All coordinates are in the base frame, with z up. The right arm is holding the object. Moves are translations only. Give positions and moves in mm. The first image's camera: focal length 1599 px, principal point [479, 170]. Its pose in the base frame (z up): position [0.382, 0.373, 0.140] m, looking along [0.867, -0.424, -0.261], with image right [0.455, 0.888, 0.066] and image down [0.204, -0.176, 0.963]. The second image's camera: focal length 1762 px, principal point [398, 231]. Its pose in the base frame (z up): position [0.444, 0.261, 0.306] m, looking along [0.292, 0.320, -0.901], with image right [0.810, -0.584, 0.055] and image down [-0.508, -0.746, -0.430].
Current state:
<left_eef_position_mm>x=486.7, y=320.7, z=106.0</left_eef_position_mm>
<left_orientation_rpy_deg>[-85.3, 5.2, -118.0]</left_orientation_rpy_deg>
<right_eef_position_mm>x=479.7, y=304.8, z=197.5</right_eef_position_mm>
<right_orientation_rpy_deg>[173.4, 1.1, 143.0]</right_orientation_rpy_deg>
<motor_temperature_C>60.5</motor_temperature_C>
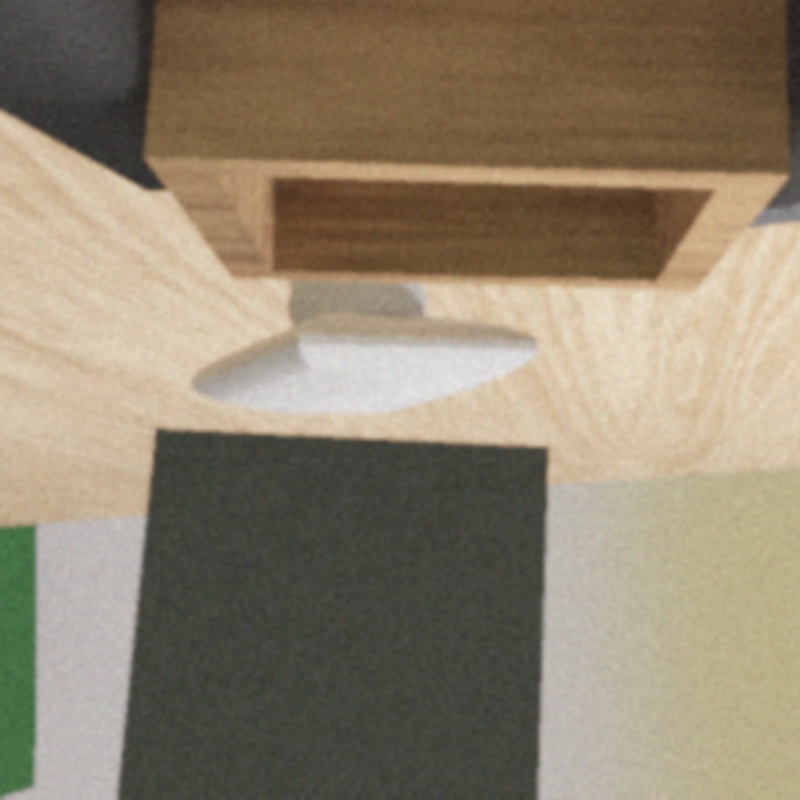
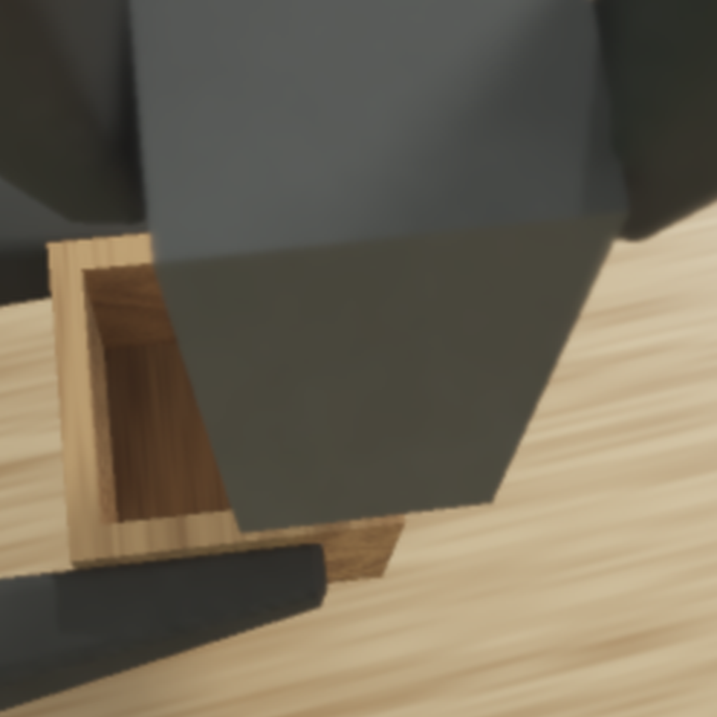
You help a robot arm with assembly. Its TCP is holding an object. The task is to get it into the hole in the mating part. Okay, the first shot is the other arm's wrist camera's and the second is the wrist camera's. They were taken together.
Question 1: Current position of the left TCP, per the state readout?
x=486.7, y=320.7, z=106.0
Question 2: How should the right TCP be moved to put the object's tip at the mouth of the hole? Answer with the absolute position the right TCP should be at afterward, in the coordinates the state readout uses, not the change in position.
x=471.9, y=318.6, z=183.7
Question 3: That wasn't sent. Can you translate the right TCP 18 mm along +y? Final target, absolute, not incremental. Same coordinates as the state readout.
x=479.7, y=322.8, z=197.5
